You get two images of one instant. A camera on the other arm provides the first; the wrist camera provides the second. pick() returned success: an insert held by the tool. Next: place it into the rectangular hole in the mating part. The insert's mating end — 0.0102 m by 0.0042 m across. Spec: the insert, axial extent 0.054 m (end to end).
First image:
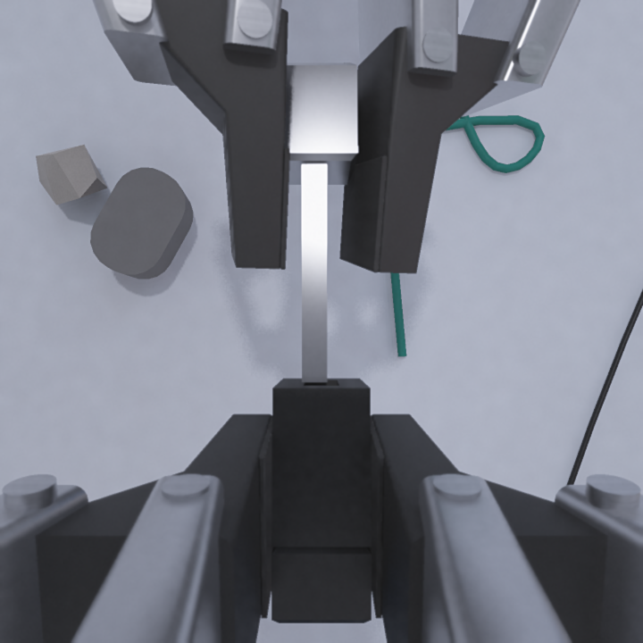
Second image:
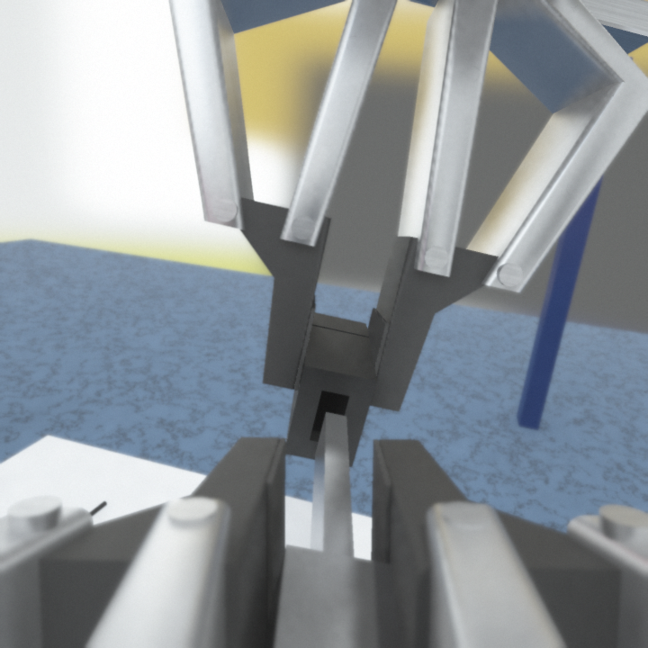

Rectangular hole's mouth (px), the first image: (321, 382)
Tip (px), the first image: (315, 379)
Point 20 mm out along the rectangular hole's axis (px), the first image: (321, 264)
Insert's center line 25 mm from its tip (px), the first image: (314, 239)
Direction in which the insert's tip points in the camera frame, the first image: [0.00, 1.00, -0.05]
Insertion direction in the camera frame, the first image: [0.00, 1.00, -0.04]
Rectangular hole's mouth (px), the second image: (329, 418)
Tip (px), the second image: (330, 435)
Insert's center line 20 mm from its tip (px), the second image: (330, 503)
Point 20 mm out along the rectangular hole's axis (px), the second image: (328, 482)
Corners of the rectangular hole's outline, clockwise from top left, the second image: (321, 390), (349, 396), (336, 445), (309, 440)
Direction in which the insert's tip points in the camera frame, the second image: [0.01, -0.34, 0.94]
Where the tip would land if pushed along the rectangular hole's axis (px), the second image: (330, 435)
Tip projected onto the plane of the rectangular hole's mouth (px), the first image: (315, 380)
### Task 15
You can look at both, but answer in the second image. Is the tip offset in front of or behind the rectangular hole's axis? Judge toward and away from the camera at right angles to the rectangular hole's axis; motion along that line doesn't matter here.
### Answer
Behind
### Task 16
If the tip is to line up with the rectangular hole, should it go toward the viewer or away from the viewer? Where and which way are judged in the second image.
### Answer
Toward
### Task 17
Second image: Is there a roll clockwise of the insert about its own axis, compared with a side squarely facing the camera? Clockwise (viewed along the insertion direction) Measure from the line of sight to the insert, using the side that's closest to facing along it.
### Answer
Yes
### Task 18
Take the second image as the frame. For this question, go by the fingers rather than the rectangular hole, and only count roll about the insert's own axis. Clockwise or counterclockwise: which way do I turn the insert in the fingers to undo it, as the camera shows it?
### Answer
counterclockwise
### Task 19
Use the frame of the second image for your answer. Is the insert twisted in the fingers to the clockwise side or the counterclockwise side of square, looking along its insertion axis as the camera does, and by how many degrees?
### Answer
the clockwise side, 12 degrees
